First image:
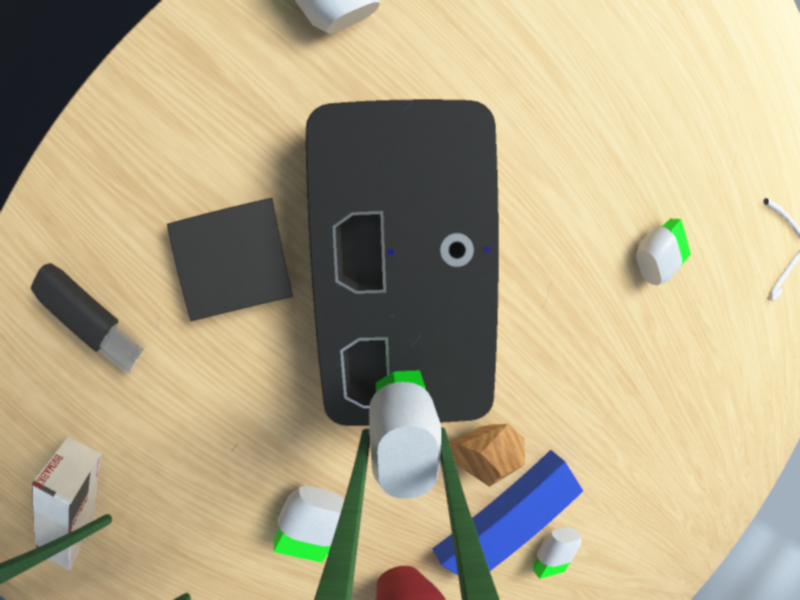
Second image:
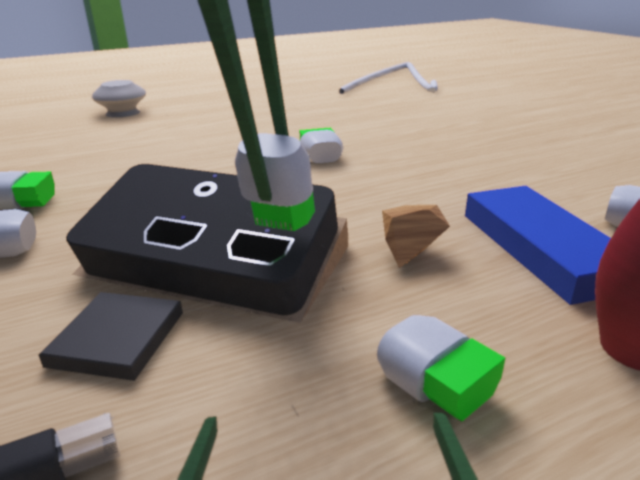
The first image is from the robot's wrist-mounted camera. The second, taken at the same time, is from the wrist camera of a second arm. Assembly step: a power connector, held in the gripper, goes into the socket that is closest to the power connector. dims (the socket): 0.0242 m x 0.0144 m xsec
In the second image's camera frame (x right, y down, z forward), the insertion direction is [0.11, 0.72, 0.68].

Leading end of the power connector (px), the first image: [398, 404]
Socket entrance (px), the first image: [365, 374]
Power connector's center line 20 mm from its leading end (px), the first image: [403, 436]
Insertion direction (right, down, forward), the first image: [-0.02, -0.21, 0.98]
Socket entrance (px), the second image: [257, 247]
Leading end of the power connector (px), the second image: [281, 217]
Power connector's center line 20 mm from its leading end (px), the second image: [274, 176]
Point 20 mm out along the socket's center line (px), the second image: [247, 210]
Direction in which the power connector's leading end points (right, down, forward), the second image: [0.08, 0.76, 0.65]
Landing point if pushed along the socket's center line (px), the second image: [284, 233]
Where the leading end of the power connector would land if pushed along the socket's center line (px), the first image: [397, 393]
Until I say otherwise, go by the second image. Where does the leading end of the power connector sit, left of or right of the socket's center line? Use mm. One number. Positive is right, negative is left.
12
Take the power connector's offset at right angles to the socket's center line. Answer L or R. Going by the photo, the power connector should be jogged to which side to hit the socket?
L
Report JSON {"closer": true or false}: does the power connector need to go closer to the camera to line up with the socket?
{"closer": true}
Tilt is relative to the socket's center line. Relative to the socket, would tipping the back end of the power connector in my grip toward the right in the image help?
No
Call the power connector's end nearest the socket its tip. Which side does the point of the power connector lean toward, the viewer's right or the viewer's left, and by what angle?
The viewer's left, 2°
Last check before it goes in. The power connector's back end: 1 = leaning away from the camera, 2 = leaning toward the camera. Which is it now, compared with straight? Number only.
1
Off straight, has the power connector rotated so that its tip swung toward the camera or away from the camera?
Toward the camera
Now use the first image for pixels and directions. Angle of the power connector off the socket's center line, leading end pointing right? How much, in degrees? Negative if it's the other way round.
-3
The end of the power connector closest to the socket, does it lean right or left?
It leans left.
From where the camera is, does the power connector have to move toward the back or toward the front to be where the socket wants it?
front
